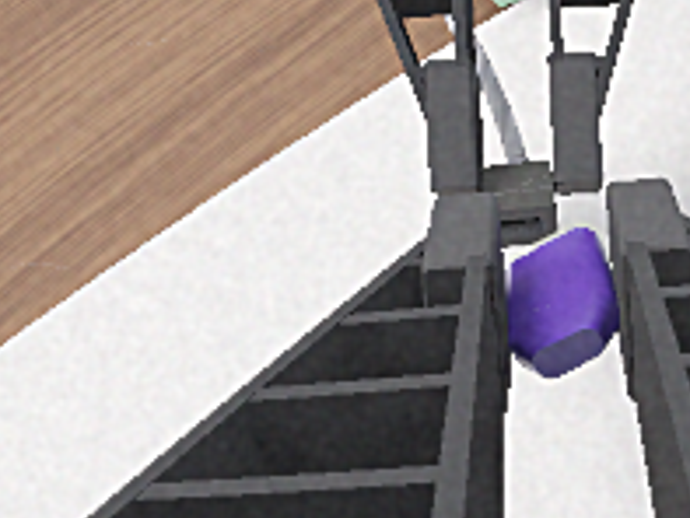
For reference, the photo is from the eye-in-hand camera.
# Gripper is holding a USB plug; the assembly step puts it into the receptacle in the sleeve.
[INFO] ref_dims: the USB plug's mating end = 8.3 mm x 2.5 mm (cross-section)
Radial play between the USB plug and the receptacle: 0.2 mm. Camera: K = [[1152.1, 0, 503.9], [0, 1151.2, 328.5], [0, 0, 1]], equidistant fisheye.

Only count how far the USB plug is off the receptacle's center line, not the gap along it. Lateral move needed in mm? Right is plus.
-5 mm
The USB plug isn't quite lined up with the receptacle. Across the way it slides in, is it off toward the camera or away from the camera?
toward
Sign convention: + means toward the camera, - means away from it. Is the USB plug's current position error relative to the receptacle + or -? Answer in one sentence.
The error is +.
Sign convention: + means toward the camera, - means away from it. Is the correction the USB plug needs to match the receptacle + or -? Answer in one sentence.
The correction is -.
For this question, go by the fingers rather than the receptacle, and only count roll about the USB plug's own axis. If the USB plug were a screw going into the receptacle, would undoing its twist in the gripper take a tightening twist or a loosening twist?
It would take a tightening twist of 24 degrees.
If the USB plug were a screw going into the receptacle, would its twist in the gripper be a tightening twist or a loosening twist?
It would be a loosening twist of 24 degrees.
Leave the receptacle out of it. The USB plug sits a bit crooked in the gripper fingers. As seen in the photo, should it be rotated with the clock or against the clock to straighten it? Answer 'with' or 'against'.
with
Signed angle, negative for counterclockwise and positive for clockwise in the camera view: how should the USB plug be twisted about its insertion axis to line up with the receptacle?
23°
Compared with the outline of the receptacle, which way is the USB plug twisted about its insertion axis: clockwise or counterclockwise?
It's twisted counterclockwise.
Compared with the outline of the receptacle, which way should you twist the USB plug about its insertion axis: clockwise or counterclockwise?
Twist it clockwise.
